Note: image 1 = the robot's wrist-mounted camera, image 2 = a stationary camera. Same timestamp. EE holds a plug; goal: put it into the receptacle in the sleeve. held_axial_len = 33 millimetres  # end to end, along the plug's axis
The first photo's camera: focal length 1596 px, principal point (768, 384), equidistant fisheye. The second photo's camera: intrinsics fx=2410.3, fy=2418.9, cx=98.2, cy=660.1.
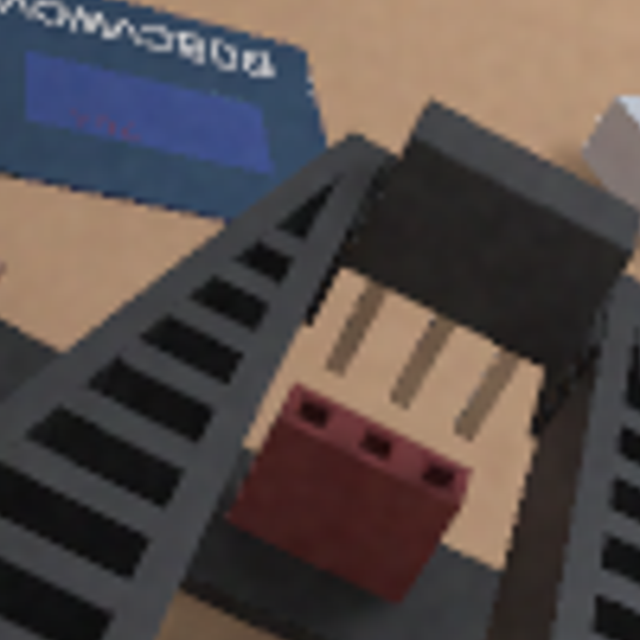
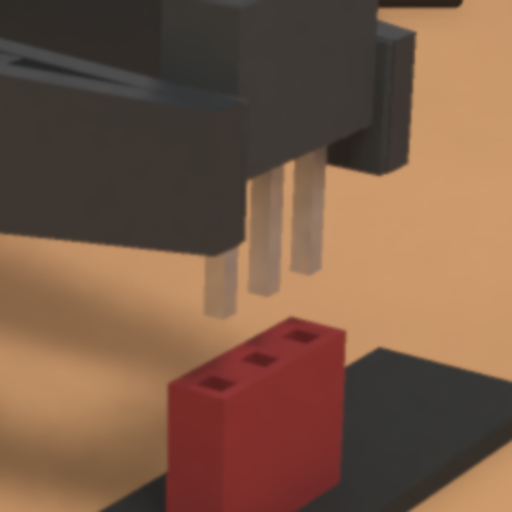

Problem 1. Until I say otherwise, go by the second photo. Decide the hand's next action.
It's lined up and straight, so slide it straight in.

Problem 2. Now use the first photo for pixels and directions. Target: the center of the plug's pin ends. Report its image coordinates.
(399, 399)

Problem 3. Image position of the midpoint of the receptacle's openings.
(377, 444)

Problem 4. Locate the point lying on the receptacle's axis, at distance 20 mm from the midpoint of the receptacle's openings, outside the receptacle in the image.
(450, 317)

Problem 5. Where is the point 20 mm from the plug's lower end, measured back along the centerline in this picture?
(476, 266)

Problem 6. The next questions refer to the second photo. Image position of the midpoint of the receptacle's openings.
(259, 356)

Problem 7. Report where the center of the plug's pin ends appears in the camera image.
(263, 291)

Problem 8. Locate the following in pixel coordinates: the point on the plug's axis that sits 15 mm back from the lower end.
(268, 150)

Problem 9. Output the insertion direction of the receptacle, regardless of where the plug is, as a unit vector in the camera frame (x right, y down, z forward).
[0.01, 0.87, 0.49]

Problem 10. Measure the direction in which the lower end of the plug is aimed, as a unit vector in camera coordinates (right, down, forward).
[0.00, 0.87, 0.49]

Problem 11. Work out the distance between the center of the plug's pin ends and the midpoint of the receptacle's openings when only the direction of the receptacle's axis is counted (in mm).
7.1

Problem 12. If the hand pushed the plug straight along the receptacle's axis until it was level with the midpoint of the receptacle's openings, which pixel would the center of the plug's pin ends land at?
(262, 355)

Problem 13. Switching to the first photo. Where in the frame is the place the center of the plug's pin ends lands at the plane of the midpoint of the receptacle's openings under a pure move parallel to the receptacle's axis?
(374, 442)

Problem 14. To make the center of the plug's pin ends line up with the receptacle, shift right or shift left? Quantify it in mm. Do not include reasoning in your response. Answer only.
0.3 mm right
